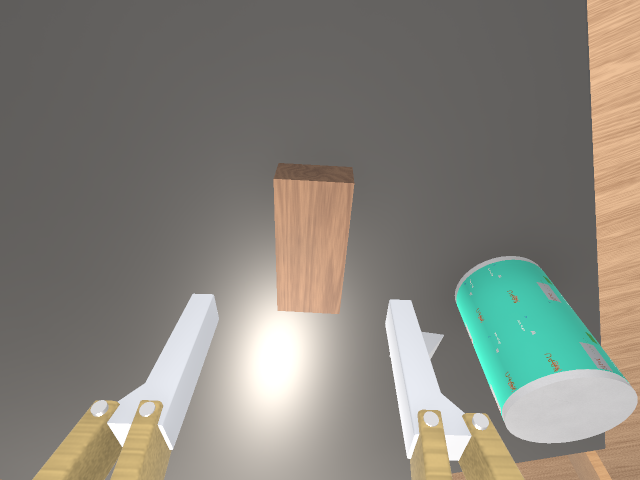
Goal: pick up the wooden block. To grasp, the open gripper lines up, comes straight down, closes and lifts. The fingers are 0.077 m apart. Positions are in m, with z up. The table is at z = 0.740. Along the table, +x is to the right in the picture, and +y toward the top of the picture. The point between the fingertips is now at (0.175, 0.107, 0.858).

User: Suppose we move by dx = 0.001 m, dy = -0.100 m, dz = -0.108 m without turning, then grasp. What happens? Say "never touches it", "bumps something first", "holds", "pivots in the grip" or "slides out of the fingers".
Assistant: holds

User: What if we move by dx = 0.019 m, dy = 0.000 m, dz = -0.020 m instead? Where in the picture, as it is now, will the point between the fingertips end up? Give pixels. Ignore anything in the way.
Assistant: (343, 280)

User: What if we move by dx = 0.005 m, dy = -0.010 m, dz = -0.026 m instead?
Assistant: (315, 287)
